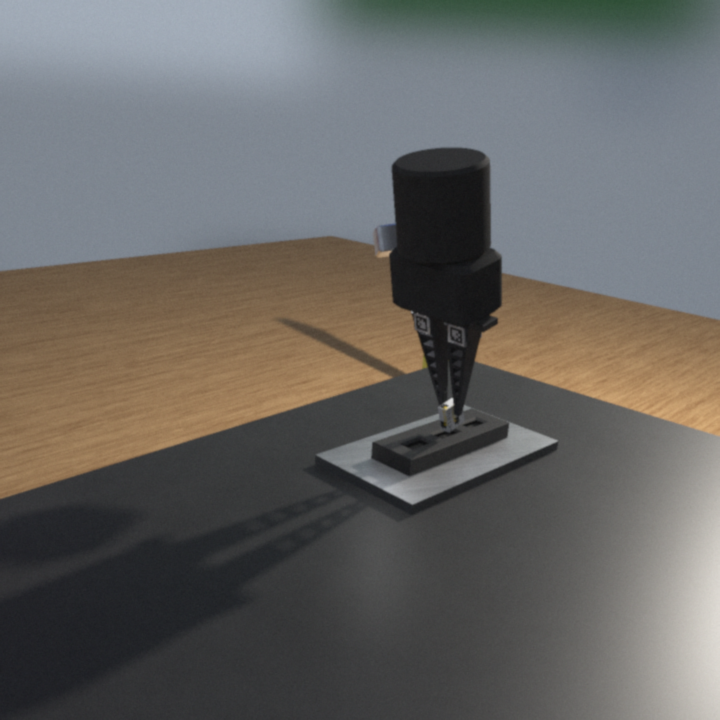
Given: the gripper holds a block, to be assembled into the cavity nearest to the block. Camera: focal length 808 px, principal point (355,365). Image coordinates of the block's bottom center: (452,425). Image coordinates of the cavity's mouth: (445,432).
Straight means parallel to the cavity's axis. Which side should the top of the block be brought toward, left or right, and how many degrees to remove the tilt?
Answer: Right, 12°

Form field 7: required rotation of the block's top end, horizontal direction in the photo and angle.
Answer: Right, 12°

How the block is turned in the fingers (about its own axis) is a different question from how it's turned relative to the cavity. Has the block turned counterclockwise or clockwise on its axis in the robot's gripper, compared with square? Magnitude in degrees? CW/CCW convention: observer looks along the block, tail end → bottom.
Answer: Counterclockwise, 1 degree

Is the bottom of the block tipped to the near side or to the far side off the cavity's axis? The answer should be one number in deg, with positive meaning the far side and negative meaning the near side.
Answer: 10

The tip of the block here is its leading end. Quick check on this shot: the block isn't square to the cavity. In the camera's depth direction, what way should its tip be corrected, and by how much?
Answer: Toward the camera, 10°

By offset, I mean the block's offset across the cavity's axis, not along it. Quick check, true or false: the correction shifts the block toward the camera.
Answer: True

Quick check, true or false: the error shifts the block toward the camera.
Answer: False

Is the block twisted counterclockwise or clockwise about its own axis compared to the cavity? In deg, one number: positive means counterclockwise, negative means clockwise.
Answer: 0

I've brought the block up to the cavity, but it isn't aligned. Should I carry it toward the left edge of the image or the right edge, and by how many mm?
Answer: The left edge, 5.3 mm

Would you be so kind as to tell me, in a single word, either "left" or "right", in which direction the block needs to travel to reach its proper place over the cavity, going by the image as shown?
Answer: left
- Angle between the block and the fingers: 5 degrees
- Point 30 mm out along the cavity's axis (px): (449,399)
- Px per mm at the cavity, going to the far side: 0.4
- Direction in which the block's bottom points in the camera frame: [0.16, 0.89, 0.43]
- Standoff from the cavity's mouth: 3.4 mm
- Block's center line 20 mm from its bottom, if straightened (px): (455,404)
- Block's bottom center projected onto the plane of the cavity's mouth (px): (452,429)
